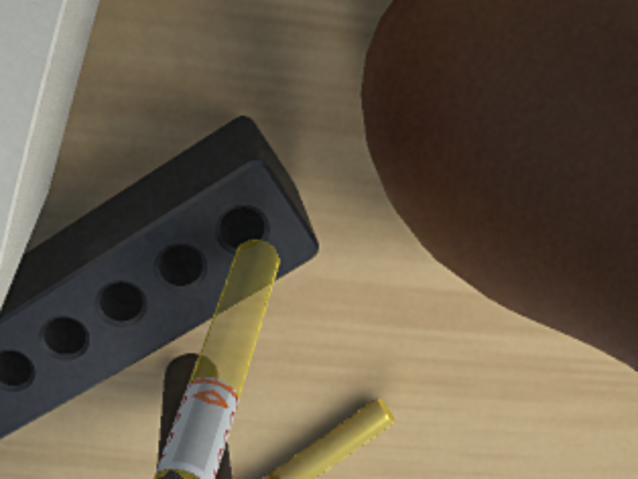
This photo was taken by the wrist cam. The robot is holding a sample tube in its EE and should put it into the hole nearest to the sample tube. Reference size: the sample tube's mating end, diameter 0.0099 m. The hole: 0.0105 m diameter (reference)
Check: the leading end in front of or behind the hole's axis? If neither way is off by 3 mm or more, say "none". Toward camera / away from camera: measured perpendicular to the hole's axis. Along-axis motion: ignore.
behind
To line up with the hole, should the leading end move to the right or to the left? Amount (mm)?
left, 2.4 mm
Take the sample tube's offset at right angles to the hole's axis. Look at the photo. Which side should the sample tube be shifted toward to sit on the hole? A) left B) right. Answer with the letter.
A
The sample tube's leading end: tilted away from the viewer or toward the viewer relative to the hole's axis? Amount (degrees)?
toward, 11°
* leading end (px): [258, 255]
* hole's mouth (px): [242, 230]
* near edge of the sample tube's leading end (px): [254, 239]
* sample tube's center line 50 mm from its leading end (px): [204, 420]
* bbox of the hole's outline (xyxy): [220, 209, 264, 251]
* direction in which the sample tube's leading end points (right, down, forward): [0.29, -0.59, 0.75]
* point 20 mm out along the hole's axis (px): [249, 265]
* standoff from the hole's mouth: 7.7 mm
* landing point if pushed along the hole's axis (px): [255, 242]
